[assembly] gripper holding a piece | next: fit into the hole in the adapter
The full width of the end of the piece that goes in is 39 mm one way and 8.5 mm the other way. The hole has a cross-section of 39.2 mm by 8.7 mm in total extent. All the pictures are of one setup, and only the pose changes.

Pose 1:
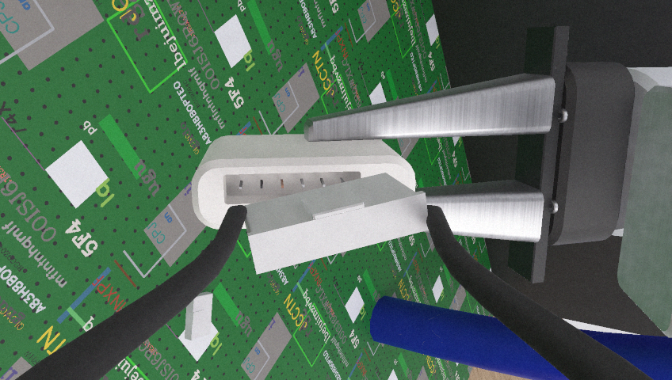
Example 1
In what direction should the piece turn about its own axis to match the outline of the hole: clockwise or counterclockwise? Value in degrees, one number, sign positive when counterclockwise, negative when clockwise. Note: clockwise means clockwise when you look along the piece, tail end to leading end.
-10

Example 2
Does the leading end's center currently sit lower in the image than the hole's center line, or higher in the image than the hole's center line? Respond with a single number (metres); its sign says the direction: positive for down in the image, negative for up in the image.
0.0002

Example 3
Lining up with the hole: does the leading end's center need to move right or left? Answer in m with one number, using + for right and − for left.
-0.0058

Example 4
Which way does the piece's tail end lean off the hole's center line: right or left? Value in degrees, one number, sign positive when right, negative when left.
8
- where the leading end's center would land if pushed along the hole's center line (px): [313, 187]

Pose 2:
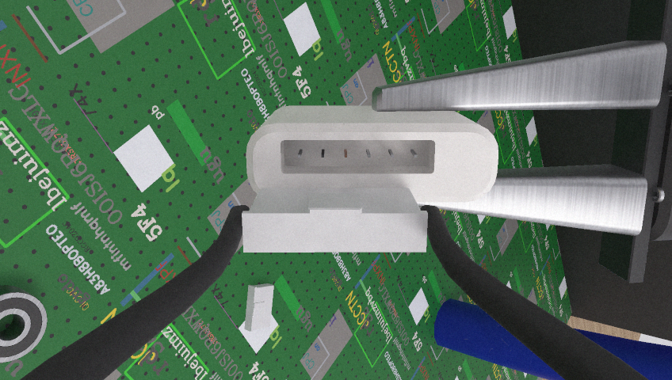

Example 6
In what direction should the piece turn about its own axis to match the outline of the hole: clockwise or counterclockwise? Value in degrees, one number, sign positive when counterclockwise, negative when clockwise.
0

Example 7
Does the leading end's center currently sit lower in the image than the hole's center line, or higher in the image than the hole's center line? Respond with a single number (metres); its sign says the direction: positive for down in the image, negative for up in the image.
0.0122

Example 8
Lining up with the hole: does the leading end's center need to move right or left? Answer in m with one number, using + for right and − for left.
0.0058

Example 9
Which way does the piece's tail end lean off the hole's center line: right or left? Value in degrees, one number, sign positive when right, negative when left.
0
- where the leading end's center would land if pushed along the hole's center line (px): [334, 203]

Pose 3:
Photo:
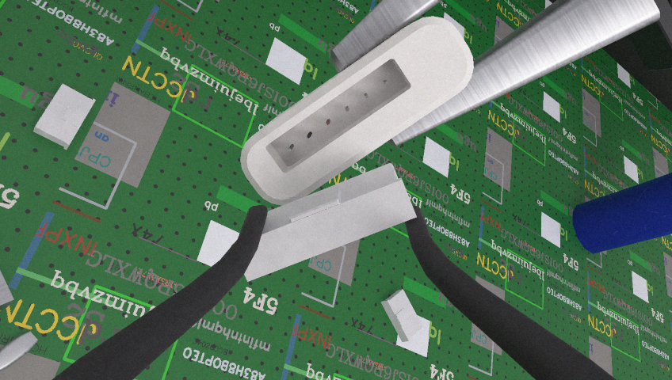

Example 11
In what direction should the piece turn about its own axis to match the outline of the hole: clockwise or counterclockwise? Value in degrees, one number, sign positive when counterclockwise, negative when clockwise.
12

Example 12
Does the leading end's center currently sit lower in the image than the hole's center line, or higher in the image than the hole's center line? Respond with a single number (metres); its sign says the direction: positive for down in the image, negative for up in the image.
0.0226

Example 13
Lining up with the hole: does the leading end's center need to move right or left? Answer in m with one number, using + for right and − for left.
0.0026

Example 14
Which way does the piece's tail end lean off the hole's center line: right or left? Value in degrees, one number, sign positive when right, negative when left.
-1
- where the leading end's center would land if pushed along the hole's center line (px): [327, 204]

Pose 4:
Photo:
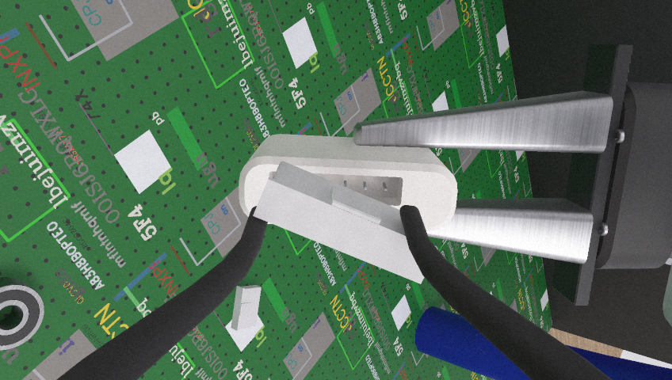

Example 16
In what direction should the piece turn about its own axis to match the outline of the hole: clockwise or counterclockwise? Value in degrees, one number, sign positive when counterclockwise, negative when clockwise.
21

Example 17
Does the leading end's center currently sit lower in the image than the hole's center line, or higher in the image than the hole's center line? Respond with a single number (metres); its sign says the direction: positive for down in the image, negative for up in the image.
-0.0009

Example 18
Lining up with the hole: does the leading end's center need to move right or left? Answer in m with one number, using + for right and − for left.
-0.0024

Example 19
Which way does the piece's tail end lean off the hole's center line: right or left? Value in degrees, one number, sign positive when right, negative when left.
0
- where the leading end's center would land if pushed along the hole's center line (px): [343, 185]

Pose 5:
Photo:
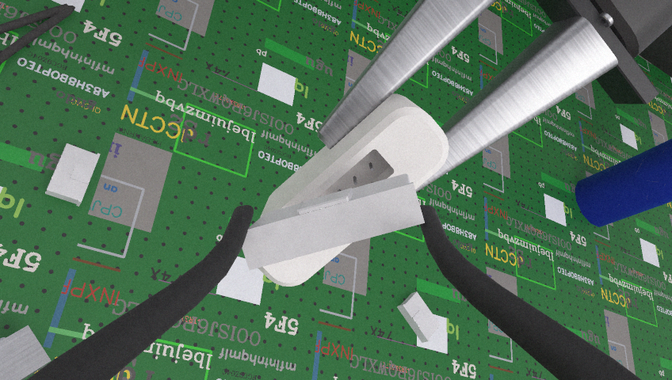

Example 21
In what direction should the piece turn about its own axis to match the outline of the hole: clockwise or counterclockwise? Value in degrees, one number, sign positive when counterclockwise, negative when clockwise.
25

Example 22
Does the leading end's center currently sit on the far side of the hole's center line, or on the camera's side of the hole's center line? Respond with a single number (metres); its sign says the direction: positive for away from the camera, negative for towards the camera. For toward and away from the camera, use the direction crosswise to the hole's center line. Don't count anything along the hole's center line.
-0.0019

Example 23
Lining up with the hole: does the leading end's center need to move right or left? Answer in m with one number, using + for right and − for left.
-0.0022

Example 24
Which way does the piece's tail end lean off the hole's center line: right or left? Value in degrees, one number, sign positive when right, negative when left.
-6
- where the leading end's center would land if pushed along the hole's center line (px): [339, 199]

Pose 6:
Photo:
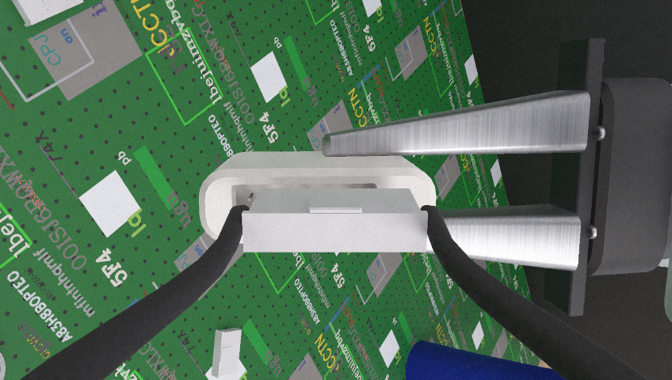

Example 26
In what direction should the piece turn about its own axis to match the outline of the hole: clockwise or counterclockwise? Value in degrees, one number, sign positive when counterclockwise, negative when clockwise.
0

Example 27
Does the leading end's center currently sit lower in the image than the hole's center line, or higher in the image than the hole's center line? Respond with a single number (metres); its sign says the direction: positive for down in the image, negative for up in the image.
-0.0002

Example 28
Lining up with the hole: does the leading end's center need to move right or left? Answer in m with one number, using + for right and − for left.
-0.0080

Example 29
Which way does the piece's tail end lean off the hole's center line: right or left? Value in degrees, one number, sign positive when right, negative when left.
-3
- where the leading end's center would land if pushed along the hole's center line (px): [333, 198]

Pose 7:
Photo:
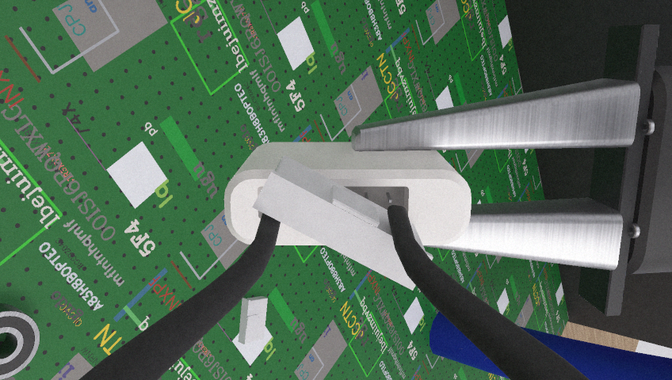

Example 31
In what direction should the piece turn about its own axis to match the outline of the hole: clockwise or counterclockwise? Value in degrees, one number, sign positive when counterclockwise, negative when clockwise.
29

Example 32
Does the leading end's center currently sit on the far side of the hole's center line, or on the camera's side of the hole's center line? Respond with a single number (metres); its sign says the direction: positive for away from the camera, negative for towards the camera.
0.0003

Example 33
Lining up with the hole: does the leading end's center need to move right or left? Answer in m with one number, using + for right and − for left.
-0.0025

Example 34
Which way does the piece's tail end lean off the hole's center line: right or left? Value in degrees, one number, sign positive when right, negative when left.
0
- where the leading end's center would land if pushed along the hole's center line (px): [342, 203]
